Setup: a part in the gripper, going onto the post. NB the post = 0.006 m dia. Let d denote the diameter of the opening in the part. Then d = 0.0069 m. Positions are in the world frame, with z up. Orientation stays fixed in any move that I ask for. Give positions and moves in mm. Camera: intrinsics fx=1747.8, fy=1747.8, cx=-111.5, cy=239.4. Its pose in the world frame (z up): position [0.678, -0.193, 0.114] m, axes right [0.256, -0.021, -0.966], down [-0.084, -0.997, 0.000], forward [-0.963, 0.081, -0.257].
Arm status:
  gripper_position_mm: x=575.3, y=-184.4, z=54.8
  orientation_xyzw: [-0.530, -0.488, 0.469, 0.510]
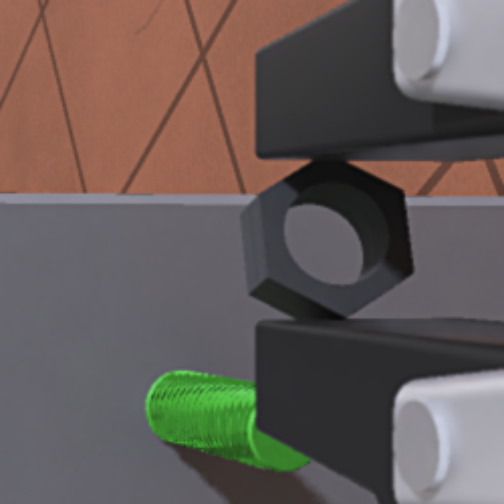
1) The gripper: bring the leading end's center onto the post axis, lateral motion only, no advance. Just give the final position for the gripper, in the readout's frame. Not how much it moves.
x=574.3, y=-196.7, z=54.4
